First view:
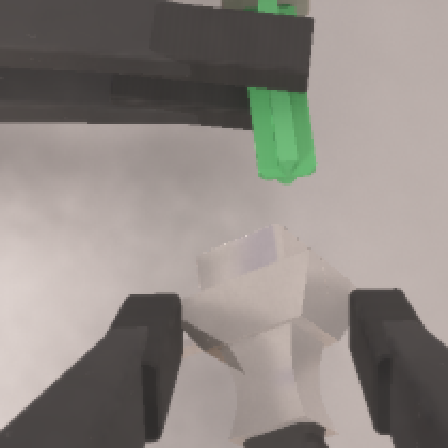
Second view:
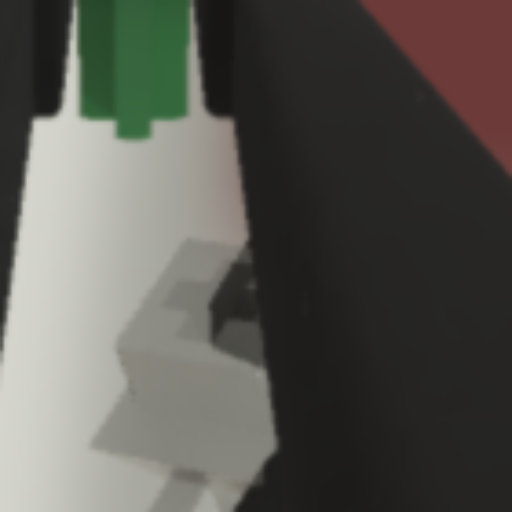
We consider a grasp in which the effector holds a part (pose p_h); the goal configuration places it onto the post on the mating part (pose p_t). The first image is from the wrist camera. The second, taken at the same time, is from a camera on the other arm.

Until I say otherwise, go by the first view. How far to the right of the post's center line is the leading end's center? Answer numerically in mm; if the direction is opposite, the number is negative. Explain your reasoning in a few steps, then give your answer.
Leading end at (260, 258), post at (288, 177)
Gap along the axis ≈ 18.7 mm
Pushed straight on, it lands at (249, 164)
Its miss has a component of 37.3 px left
Scale that way ≈ 5.08 px/mm
Offset = 37.3 / 5.08 = 7.3 mm
Final answer: -7.3
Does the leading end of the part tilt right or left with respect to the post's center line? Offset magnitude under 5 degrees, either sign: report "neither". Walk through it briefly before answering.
Leading end at (260, 258)
30 mm back along its center line: (280, 406)
If it were straight, that would be at (279, 416)
The difference has a component of 3.0 px right
At about 5.63 px/mm, that's 3.0 / 5.63 = 0.5 mm
Its tail end leans asin(0.5 / 30) = 1° that way, so its leading end points left
Final answer: neither
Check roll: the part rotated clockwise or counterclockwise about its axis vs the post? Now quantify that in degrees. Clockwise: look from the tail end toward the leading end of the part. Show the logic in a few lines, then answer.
Across its leading end, its midline runs from (219, 274) to (302, 241)
Matched to the post, that would run from (212, 263) to (308, 252)
So it's rolled about 29° counterclockwise
Final answer: Counterclockwise, 29 degrees
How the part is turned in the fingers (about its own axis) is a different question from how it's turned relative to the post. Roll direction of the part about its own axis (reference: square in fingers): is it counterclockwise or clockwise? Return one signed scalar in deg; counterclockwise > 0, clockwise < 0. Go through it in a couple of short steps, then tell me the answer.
Across its leading end, its midline runs from (219, 274) to (302, 241)
Square in the fingers, that would run from (212, 263) to (308, 253)
So it's rolled about 30° counterclockwise
Final answer: 30
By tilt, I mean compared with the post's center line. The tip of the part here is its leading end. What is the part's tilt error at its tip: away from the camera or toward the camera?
The tip is off by 15° away from the camera.
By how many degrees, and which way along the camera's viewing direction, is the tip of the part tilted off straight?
15° away from the camera
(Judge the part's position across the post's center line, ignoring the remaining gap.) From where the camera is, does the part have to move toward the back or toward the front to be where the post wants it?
back
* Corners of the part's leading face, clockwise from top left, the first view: (192, 256), (277, 220), (324, 260), (244, 291)
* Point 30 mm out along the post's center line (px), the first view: (306, 322)
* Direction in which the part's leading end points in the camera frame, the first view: [-0.14, -0.88, 0.46]
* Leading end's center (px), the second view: (218, 300)
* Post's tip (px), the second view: (133, 118)
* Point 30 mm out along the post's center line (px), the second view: (133, 333)
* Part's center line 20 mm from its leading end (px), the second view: (259, 431)
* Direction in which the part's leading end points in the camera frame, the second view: [-0.24, -0.86, -0.45]
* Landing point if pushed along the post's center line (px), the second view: (222, 159)
